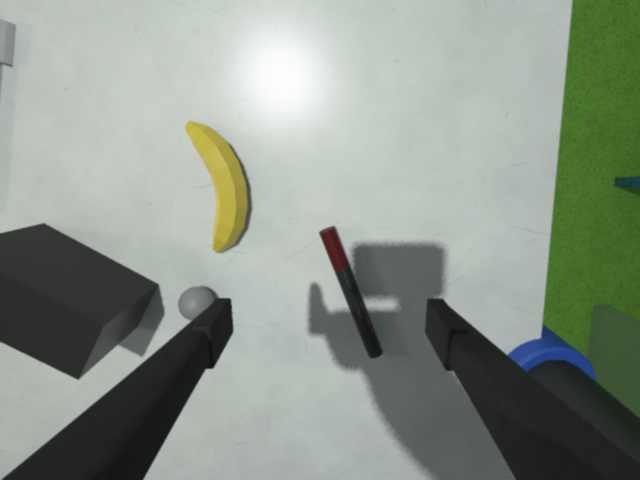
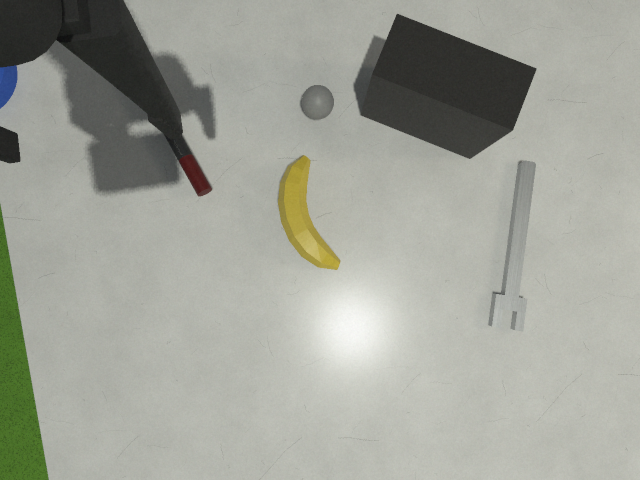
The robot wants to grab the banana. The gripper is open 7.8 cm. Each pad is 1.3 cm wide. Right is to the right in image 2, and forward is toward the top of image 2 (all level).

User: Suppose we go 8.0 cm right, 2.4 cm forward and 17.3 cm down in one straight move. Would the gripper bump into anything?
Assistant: No
